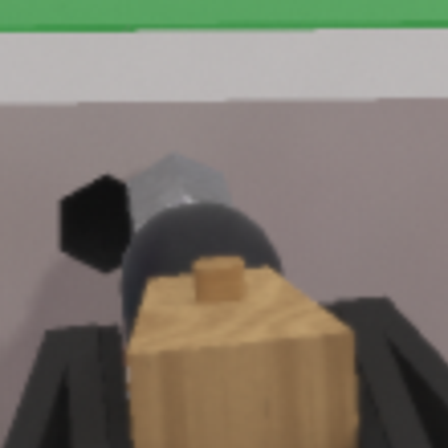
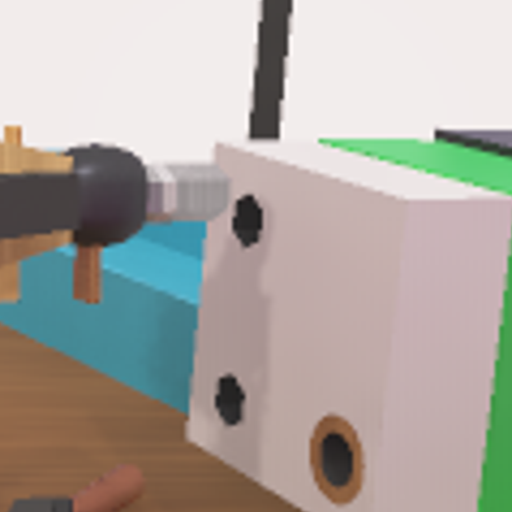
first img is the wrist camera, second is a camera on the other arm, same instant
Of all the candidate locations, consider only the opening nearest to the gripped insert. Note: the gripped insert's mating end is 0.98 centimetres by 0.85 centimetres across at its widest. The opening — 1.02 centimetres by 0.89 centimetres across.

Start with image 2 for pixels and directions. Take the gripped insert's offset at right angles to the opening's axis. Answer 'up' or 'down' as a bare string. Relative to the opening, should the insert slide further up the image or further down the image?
down

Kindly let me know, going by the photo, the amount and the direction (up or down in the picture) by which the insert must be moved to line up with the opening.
Down, 5 mm

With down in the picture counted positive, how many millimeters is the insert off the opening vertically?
-5 mm

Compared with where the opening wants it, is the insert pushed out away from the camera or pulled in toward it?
Pulled in

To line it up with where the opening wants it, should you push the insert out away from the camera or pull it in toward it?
Push out

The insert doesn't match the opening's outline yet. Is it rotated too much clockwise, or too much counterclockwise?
It's rotated too much counterclockwise.
